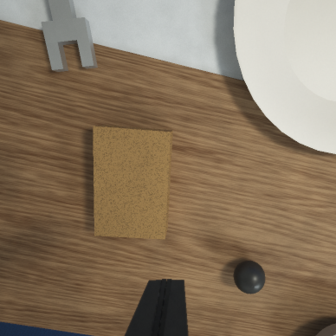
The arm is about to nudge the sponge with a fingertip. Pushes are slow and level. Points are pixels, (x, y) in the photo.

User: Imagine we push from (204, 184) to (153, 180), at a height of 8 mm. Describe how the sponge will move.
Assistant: It slides along with almost no turn.
